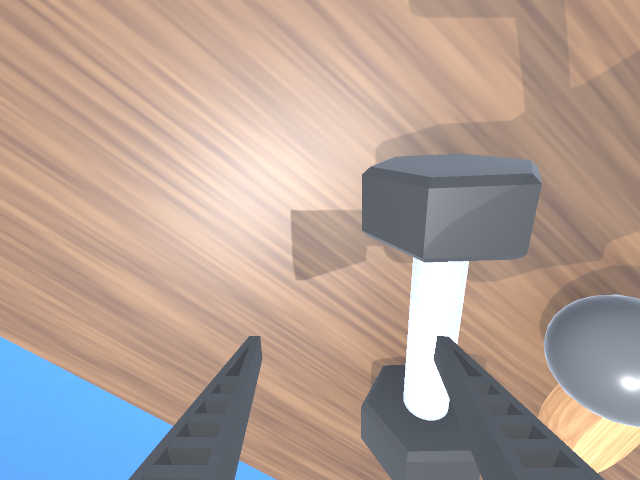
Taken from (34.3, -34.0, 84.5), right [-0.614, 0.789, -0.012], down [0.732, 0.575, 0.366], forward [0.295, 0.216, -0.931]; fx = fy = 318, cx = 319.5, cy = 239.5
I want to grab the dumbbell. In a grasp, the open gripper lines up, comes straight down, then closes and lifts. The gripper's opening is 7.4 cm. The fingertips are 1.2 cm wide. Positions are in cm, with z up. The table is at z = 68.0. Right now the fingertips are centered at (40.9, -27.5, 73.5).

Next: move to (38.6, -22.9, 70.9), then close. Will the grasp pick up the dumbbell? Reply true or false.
true
